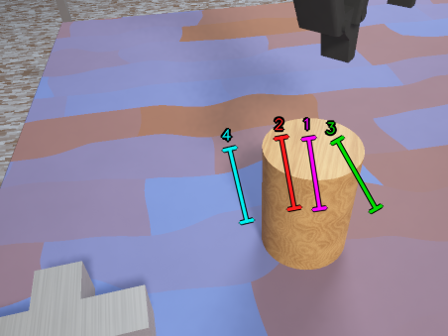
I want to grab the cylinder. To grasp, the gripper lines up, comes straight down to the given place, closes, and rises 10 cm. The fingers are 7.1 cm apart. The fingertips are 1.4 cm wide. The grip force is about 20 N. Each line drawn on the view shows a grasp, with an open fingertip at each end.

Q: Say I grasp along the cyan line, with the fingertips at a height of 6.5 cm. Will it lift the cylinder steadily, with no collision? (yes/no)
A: no
